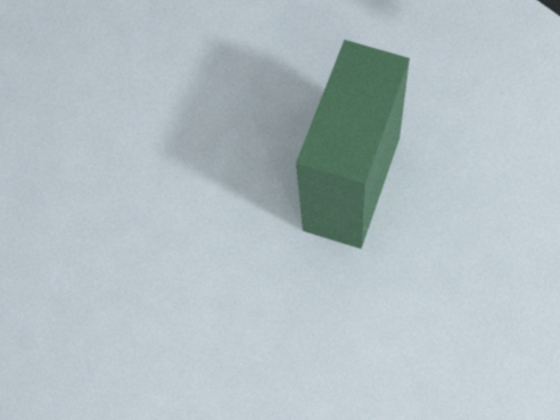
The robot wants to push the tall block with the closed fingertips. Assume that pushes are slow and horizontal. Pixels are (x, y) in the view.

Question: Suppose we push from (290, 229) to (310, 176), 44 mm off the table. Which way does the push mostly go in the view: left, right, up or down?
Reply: up

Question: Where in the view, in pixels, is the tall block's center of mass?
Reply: (353, 149)

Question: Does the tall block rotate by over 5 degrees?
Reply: Yes
